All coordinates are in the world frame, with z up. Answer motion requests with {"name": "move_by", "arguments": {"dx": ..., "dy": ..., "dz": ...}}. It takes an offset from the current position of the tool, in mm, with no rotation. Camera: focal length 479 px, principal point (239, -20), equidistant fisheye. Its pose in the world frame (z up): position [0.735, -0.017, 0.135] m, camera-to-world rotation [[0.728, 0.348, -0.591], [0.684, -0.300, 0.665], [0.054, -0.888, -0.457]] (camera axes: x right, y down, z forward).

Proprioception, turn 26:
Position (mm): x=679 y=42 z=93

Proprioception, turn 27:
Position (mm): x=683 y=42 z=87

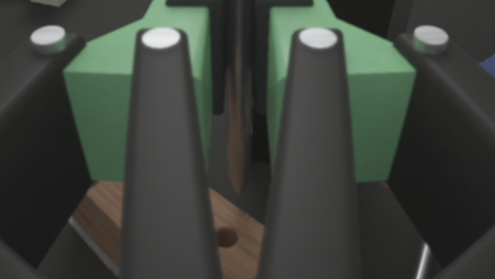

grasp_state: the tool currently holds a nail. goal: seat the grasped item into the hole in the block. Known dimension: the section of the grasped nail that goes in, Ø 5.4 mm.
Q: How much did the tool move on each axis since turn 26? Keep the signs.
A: x=4 y=0 z=-6
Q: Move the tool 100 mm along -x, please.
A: {"name": "move_by", "arguments": {"dx": -100, "dy": 0, "dz": 0}}
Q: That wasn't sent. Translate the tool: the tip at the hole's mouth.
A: {"name": "move_by", "arguments": {"dx": 6, "dy": -11, "dz": -1}}
